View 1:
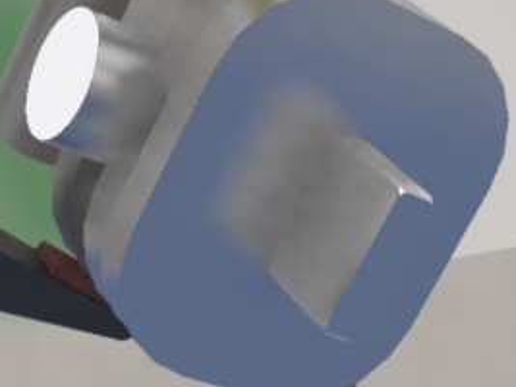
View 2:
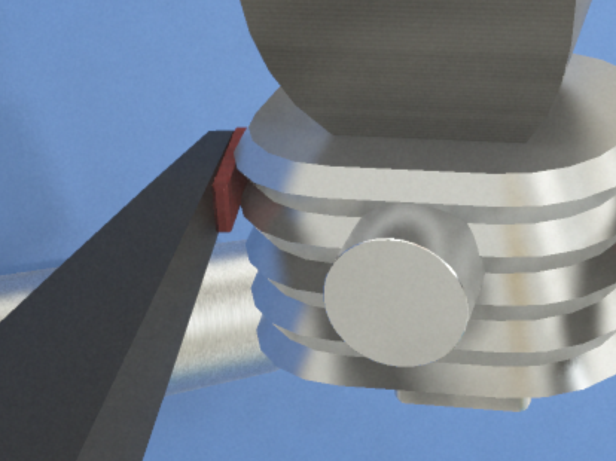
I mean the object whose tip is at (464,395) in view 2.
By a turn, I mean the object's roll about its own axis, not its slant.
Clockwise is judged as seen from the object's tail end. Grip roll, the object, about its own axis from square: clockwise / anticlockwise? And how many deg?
clockwise, 11 deg
